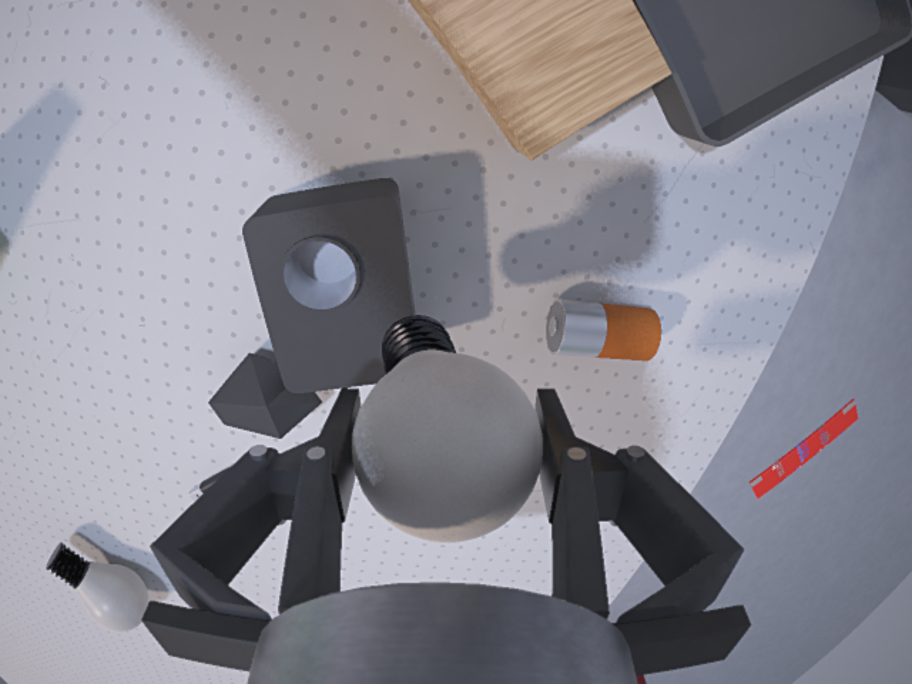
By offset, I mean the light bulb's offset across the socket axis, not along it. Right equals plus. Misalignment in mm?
38.1 mm
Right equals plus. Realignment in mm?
-38.1 mm
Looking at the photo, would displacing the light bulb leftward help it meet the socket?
Yes
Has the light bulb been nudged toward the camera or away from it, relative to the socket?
Away from it
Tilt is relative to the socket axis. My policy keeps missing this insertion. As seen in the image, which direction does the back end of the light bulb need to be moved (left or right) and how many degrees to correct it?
Left, 7 degrees
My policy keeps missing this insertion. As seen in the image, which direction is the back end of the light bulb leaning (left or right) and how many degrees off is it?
Right, 7 degrees
